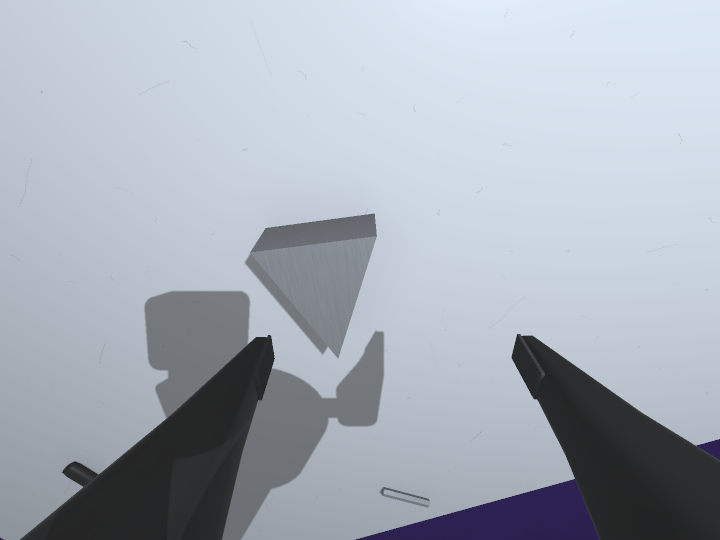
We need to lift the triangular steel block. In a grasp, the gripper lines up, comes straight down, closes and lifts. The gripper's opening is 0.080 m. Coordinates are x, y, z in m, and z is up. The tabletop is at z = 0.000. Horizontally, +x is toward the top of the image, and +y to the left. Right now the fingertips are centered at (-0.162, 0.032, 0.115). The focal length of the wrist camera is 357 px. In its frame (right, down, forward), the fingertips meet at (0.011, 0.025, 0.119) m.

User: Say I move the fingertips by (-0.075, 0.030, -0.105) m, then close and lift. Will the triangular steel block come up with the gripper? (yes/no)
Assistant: no

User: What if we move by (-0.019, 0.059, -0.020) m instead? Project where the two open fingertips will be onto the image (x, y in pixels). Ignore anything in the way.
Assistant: (145, 349) and (341, 348)

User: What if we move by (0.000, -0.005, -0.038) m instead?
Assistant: (303, 287) and (490, 286)

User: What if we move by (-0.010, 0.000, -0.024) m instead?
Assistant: (288, 326) and (486, 325)

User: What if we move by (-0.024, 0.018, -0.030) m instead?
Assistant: (253, 344) and (435, 343)

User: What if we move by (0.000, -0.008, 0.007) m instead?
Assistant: (292, 360) and (545, 359)

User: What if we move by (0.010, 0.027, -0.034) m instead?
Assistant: (221, 271) and (420, 269)

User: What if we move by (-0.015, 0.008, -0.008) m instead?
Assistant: (260, 363) and (475, 362)
